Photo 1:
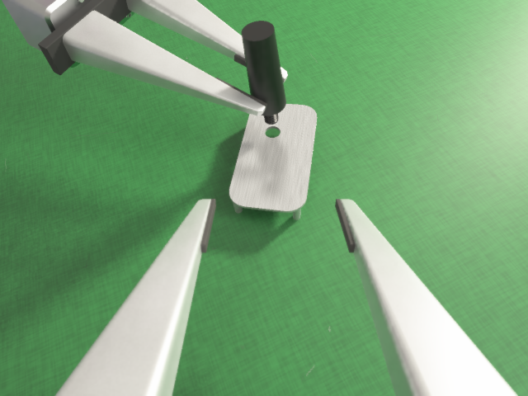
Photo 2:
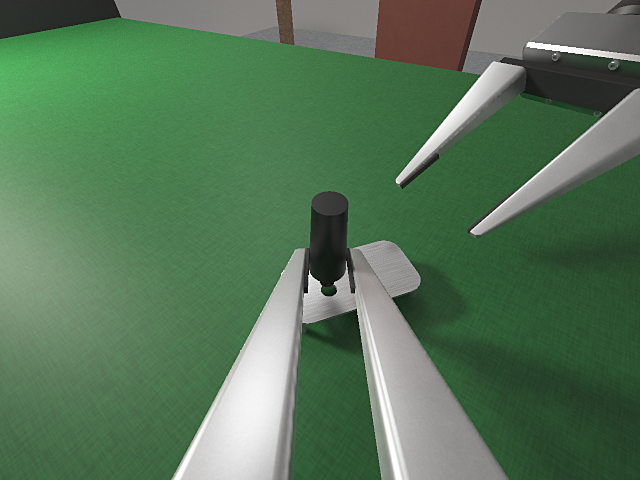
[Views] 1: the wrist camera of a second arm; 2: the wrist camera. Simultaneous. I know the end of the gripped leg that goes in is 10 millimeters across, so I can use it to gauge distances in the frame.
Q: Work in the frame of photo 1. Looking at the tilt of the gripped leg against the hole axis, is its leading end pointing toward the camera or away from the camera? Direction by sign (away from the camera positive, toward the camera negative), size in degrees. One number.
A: +1
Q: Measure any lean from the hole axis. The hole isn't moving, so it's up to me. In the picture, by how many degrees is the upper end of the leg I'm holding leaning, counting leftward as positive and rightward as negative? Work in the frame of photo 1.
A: 4°
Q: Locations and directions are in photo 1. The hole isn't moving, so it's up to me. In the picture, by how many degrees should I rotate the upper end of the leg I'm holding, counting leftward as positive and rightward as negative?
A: -4°
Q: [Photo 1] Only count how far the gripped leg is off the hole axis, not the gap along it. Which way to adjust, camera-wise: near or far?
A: Near.
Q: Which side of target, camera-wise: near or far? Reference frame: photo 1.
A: Far.
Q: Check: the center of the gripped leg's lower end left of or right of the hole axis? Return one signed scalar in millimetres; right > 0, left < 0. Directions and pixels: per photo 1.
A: -0.1
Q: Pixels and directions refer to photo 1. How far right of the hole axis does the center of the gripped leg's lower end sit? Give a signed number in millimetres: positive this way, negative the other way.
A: -0.1
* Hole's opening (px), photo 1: [272, 132]
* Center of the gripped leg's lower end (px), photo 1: [271, 119]
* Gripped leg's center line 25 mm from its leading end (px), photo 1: [267, 91]
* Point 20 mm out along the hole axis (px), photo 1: [271, 111]
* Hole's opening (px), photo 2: [329, 289]
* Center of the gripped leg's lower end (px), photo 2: [326, 281]
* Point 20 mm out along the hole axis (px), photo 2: [328, 271]
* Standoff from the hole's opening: 10.5 mm
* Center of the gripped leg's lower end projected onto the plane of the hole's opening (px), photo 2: [327, 290]
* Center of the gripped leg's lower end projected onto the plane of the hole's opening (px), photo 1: [272, 130]
